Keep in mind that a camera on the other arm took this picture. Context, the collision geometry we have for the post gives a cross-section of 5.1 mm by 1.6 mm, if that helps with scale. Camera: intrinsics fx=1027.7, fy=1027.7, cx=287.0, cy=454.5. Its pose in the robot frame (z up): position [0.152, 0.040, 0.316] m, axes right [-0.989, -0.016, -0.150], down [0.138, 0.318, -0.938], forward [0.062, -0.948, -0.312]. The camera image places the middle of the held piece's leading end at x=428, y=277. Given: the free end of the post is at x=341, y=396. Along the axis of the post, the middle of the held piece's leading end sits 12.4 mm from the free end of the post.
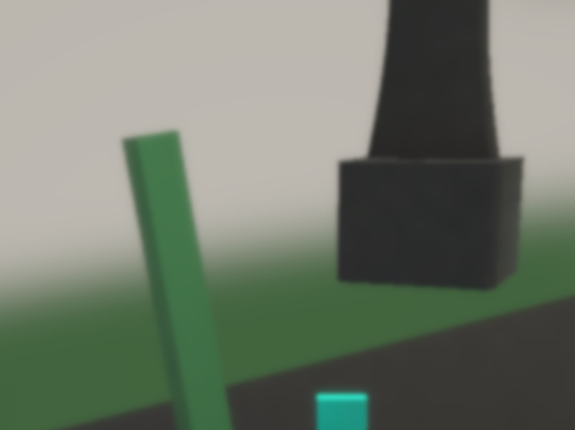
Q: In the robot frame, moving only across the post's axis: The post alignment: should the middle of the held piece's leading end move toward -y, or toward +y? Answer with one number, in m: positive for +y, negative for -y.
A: 0.000
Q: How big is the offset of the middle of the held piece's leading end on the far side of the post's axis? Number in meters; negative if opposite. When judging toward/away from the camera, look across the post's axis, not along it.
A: 0.001
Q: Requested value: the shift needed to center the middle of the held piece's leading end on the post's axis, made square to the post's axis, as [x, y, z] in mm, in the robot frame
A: [8.6, 0.2, 1.2]
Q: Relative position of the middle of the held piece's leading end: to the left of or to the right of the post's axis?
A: right
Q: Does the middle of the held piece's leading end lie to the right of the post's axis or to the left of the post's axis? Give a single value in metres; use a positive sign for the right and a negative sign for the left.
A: 0.009
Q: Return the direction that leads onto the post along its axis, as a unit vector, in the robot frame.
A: [0.14, 0.00, -0.99]
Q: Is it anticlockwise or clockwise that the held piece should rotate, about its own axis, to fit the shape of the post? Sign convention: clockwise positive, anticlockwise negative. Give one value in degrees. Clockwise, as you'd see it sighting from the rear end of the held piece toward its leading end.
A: -21.4
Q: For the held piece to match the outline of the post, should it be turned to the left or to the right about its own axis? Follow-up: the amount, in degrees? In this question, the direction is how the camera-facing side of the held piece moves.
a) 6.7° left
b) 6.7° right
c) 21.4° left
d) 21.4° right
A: d
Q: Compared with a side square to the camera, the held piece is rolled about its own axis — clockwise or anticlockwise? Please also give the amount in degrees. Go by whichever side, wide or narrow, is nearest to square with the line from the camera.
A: 14.6° clockwise
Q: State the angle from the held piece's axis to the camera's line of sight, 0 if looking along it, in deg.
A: 81.1
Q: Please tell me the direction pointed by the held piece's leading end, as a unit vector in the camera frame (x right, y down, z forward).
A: [0.01, 0.95, 0.32]
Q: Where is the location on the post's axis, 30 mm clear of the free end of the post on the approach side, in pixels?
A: x=344, y=94
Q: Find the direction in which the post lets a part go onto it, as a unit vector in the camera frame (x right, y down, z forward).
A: [0.01, 0.95, 0.32]
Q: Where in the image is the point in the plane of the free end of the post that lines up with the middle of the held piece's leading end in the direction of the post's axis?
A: x=424, y=396
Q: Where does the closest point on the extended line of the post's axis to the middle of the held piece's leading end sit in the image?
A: x=342, y=278
